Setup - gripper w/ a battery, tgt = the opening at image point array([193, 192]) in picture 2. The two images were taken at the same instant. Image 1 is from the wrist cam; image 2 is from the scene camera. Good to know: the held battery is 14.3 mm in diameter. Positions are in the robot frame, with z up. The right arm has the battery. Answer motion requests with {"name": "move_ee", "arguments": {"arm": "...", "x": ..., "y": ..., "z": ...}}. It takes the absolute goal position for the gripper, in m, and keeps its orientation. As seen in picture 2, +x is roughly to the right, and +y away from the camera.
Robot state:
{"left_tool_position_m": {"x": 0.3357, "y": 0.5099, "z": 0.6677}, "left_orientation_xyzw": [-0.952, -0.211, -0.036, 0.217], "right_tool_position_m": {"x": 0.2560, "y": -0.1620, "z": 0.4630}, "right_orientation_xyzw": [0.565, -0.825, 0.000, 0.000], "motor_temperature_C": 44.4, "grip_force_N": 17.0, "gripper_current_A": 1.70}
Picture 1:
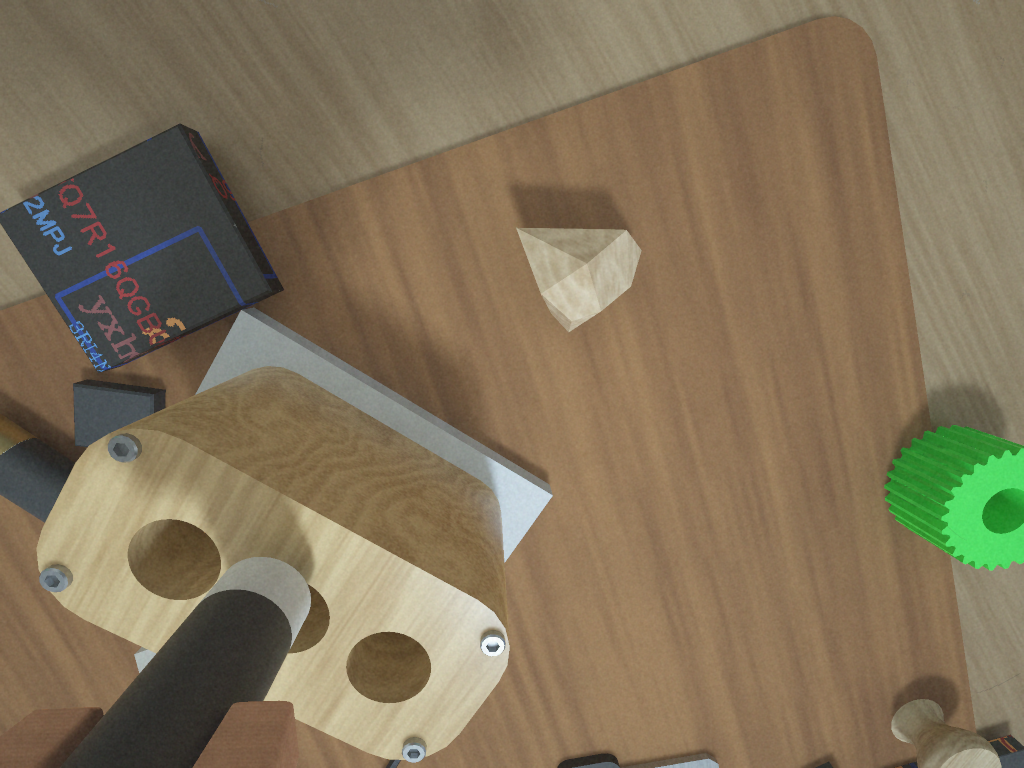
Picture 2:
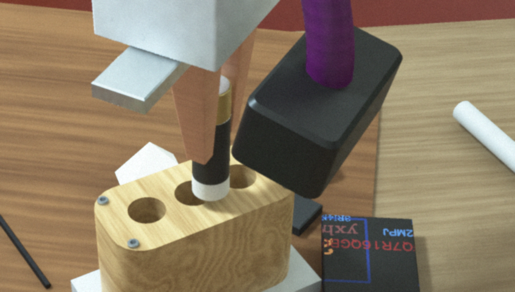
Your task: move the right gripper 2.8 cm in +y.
{"name": "move_ee", "arguments": {"arm": "right", "x": 0.2560, "y": -0.1340, "z": 0.4630}}
